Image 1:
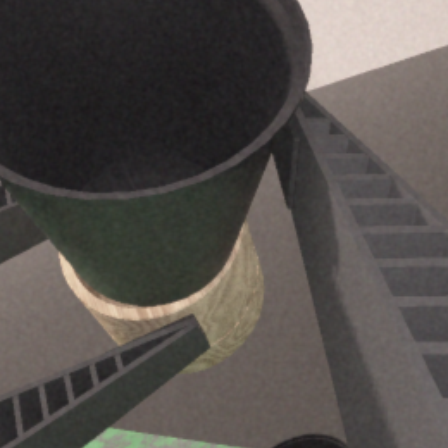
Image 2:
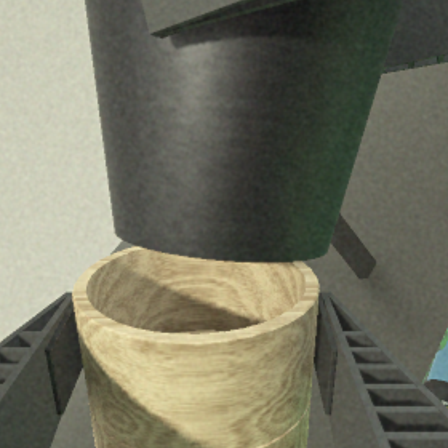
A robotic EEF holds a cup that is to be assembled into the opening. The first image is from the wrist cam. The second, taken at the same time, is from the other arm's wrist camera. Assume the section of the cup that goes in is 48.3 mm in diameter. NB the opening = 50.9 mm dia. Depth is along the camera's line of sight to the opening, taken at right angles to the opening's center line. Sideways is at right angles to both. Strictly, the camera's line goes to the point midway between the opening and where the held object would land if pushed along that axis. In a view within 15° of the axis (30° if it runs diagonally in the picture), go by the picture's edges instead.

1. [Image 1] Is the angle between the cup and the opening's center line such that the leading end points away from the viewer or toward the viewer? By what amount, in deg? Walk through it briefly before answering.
Leading end at (150, 222)
50 mm back along its center line: (132, 107)
If it were straight, that would be at (89, 107)
The difference has a component of 17.5 px toward the viewer
At about 3.16 px/mm, that's 17.5 / 3.16 = 5.5 mm
Its rear end leans asin(5.5 / 50) = 6° that way, so its leading end points away from the viewer
Answer: Away, 6°

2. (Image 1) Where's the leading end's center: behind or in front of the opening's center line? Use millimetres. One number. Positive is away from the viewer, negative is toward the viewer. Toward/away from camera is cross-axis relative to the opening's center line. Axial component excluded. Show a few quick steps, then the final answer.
Image 1: leading end at (150, 222), opening at (148, 226)
Image 2: leading end at (222, 237), opening at (197, 279)
Let g be the gap along the axis, d the offset away from image 1's camera, and s the offset to the right in image 1
s ≈ 1.0 mm
In image 1 it looks 0.5 mm out along the axis: 0.57 g + 0.82 d = 0.5
In image 2 it looks 9.4 mm out along the axis: 0.91 g - 0.02 d + 0.41 s = 9.4
Solving: g = 9.7 mm, d = -6.2 mm
Answer: -6.2

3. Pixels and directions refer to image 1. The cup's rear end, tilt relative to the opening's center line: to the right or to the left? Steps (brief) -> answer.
Leading end at (150, 222)
50 mm back along its center line: (132, 107)
If it were straight, that would be at (89, 107)
The difference has a component of 37.5 px to the right
At about 4.57 px/mm, that's 37.5 / 4.57 = 8.2 mm
Its rear end leans asin(8.2 / 50) = 9° that way, so its leading end points to the left
Answer: Right

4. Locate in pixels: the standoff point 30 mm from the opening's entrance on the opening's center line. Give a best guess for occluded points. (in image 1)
(117, 168)

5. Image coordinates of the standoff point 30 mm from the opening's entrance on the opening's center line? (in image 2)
(192, 149)

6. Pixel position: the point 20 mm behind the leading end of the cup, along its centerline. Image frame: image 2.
(229, 147)

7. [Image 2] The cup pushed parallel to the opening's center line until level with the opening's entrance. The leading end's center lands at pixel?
(222, 276)

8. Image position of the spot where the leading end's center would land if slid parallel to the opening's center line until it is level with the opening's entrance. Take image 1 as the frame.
(159, 240)

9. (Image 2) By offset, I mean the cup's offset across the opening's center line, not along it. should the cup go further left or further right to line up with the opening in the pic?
further left
